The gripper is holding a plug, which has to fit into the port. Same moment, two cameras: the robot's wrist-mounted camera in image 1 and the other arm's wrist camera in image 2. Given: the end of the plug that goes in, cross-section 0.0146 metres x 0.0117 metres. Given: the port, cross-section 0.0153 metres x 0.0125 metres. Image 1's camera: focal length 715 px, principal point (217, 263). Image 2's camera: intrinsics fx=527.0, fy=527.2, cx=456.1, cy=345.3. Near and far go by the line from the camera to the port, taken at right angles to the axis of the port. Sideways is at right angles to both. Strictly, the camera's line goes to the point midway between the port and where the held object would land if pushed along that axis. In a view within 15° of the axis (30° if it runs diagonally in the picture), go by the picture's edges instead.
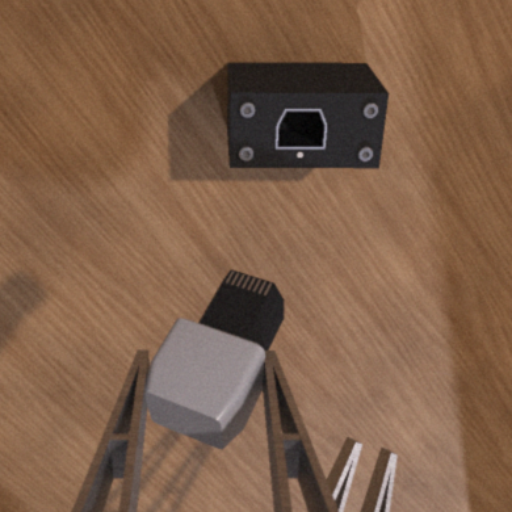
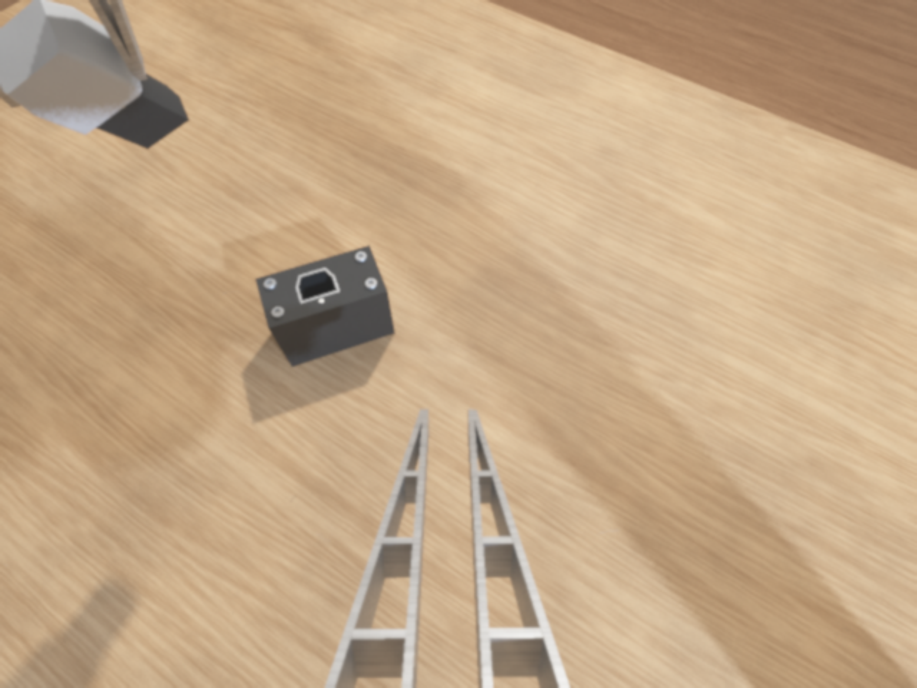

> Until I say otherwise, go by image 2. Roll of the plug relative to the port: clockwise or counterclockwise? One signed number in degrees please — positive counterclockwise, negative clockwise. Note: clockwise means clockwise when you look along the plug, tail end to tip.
0

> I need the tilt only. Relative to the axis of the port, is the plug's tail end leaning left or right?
left

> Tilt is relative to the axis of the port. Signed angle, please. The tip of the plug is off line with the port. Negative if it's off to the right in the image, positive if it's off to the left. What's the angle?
-28°

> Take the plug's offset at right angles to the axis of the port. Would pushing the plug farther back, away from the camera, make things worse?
No

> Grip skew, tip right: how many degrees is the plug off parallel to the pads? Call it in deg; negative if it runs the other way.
25

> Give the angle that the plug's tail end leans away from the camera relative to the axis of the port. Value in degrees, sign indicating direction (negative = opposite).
-18

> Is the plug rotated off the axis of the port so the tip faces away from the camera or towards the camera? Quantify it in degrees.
away, 18°
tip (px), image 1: (253, 292)
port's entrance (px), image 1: (301, 129)
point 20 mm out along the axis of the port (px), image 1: (309, 151)
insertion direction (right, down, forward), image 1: [-0.01, -0.50, 0.86]
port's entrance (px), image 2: (316, 284)
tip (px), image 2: (161, 115)
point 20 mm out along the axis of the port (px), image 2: (305, 255)
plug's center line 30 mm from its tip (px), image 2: (42, 57)
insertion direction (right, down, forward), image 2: [-0.02, 0.46, 0.89]
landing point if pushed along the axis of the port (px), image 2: (269, 306)
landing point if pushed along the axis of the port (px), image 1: (238, 140)

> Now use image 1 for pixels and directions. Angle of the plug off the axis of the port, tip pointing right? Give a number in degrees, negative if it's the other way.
30

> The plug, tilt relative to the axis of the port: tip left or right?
right
